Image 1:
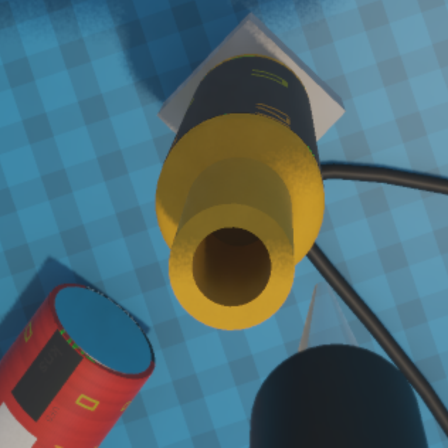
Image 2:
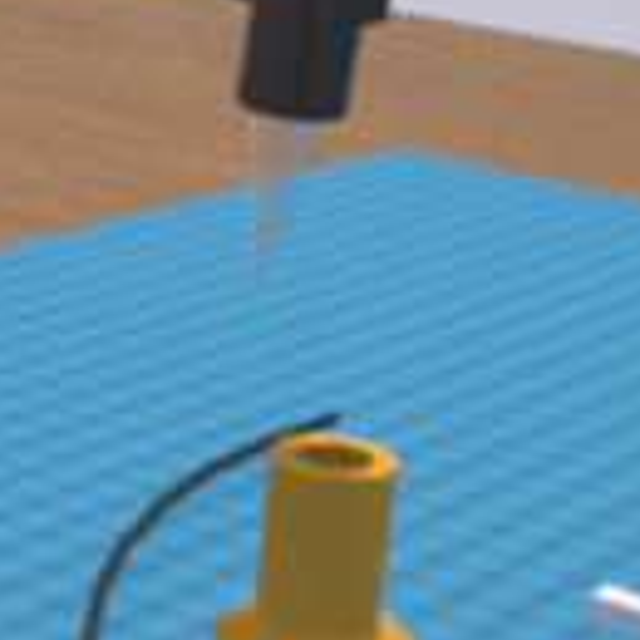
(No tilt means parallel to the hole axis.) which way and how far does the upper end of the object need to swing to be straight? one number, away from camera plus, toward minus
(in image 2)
-3°
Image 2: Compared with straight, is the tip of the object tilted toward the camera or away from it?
The tip is tilted 3° toward the camera.
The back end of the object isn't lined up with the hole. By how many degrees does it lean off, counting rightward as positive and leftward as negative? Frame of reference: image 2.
+4°
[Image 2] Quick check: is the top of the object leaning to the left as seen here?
No.
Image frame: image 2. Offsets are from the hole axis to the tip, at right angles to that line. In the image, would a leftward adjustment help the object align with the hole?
No
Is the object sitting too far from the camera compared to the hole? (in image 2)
Yes
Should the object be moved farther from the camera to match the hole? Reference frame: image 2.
No
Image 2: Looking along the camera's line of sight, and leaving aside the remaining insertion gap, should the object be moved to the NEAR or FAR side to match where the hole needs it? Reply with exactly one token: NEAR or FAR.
NEAR
